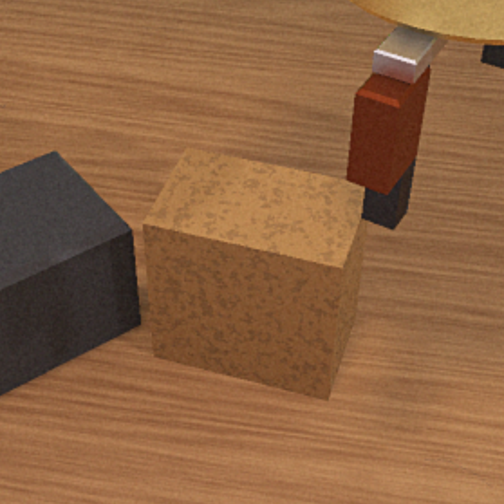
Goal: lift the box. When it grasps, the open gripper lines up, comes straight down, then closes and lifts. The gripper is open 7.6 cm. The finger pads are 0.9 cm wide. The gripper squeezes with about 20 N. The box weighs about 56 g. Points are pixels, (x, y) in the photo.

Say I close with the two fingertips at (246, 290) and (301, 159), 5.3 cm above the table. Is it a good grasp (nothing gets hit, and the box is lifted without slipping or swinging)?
Yes.
